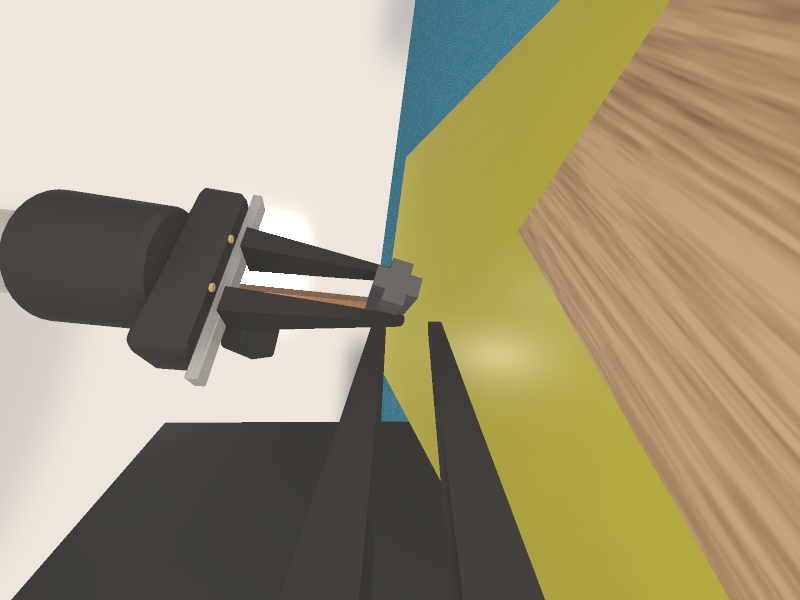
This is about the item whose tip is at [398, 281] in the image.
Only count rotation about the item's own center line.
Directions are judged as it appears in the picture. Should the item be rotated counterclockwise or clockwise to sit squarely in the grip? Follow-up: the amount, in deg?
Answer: 10° counterclockwise
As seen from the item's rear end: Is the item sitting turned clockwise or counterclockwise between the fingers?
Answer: Counterclockwise
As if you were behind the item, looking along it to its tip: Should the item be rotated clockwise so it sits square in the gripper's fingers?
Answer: Yes
